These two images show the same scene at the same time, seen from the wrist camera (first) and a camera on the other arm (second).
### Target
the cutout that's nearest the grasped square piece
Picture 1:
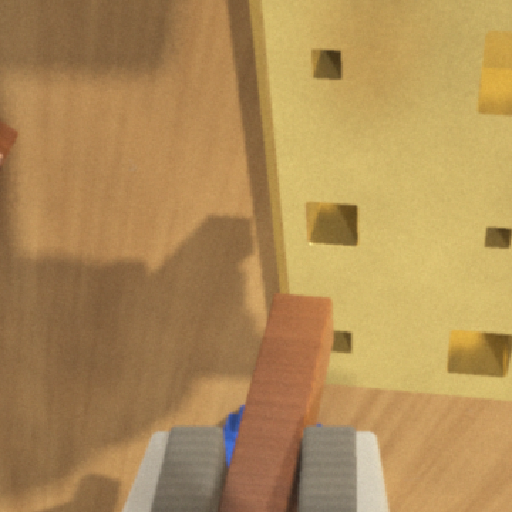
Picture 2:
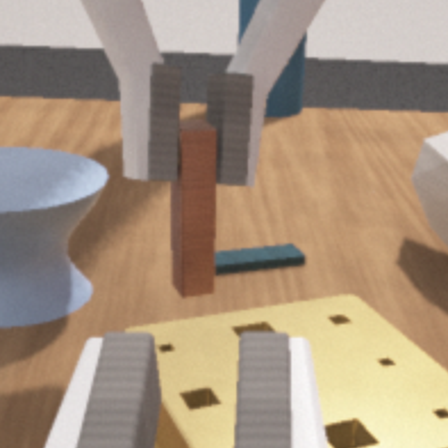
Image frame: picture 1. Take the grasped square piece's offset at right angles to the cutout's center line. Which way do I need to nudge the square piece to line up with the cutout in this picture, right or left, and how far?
Right, 1 mm
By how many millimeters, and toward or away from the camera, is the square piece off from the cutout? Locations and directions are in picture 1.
7 mm toward the camera.
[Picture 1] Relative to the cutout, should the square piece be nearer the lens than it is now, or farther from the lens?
Farther
